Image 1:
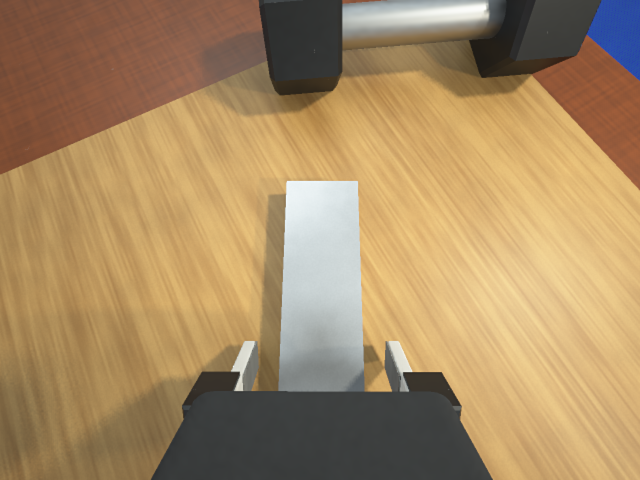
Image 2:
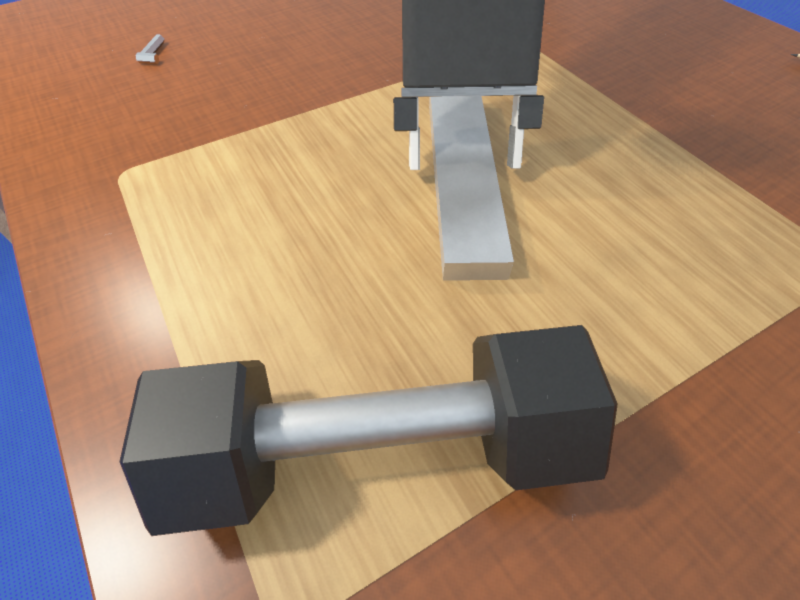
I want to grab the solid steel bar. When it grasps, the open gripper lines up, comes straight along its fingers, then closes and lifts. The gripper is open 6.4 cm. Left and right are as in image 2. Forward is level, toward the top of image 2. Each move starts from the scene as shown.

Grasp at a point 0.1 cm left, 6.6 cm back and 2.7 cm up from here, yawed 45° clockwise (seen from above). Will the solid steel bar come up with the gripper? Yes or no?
No

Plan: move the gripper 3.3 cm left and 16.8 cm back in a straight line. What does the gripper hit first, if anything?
The solid steel bar

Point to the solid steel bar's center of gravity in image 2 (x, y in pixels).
(463, 171)

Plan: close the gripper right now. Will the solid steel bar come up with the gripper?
Yes.

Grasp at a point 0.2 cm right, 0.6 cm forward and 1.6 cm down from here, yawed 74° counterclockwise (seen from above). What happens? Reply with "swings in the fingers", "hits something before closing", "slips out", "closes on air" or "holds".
hits something before closing

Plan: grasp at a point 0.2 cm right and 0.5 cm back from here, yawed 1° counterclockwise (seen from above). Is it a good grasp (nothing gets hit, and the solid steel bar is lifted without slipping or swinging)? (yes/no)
yes

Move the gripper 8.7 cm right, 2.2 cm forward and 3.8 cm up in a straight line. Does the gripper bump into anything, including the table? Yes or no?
Yes

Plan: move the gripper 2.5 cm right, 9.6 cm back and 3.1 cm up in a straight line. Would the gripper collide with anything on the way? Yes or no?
No

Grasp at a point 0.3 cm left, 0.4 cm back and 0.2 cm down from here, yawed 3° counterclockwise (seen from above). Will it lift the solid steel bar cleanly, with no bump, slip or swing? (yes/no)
yes
